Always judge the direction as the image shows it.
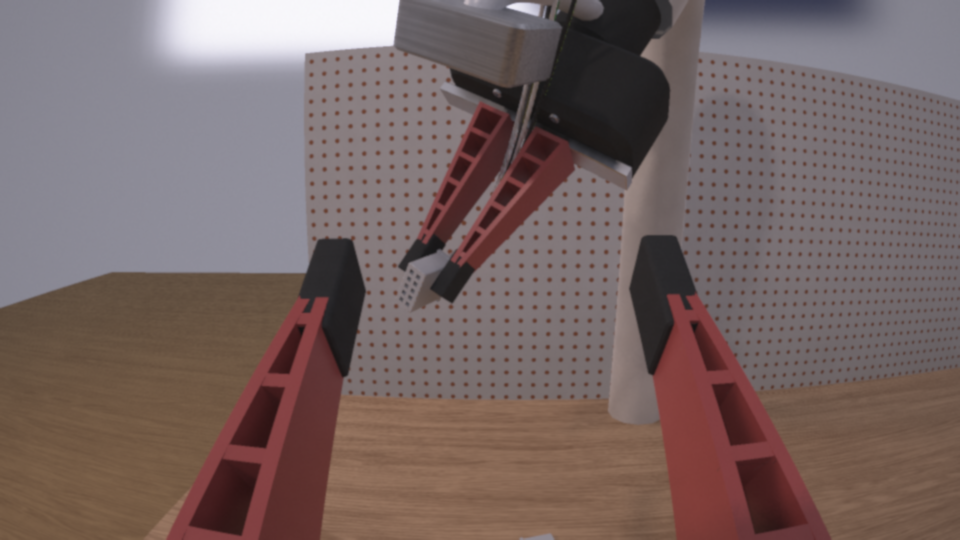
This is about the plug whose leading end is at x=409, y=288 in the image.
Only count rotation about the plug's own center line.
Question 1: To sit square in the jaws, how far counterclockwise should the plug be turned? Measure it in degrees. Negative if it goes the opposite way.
+4.9
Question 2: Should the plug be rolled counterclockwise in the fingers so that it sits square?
Yes
